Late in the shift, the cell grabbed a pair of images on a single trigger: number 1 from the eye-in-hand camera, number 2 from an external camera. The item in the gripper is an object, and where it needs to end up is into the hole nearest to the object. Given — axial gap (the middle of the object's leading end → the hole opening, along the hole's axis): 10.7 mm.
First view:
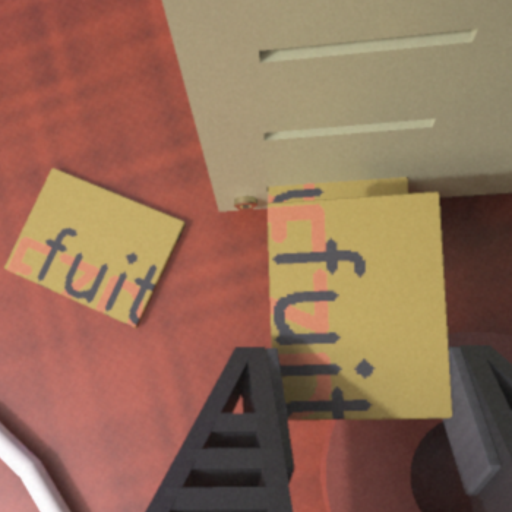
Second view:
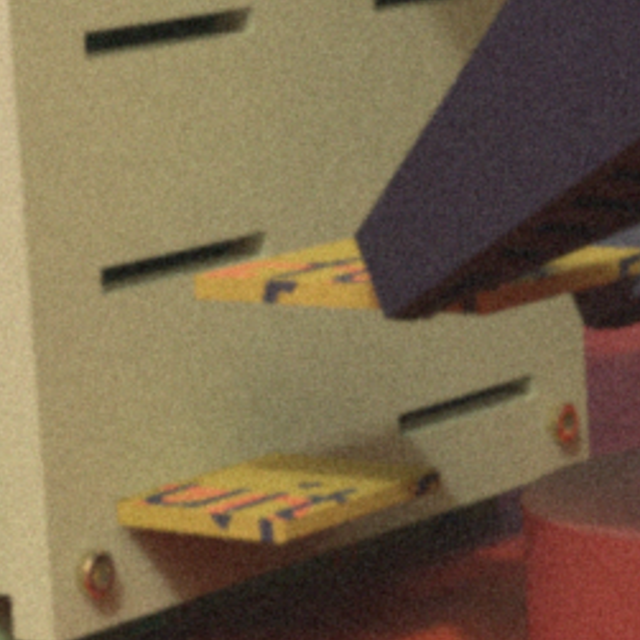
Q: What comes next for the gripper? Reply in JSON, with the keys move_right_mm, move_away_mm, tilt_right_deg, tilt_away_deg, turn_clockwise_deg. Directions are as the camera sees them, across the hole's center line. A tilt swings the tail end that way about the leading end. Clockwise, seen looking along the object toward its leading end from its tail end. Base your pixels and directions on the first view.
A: {"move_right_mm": 0.0, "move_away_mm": 0.0, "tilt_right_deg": 0, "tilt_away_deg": 0, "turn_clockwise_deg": 0}
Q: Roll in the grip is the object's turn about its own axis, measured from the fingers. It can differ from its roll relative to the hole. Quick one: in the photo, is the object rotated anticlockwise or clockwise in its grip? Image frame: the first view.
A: It's rotated anticlockwise in its grip.
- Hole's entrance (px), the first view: [347, 129]
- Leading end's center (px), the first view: [350, 199]
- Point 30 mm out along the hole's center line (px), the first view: [356, 330]
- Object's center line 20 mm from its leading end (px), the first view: [356, 334]
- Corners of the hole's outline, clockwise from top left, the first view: [263, 132], [435, 118], [432, 126], [264, 140]
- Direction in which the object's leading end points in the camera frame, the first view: [-0.01, -0.99, 0.12]
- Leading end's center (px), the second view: [276, 266]
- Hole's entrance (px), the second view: [186, 262]
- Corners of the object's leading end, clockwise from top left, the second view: [192, 275], [354, 236], [356, 258], [193, 298]
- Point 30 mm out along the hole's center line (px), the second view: [447, 275]
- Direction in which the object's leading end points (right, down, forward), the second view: [-0.77, -0.04, 0.64]
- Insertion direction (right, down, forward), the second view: [-0.77, -0.04, 0.64]
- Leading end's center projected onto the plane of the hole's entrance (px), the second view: [186, 262]
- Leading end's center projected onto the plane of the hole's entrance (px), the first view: [347, 129]
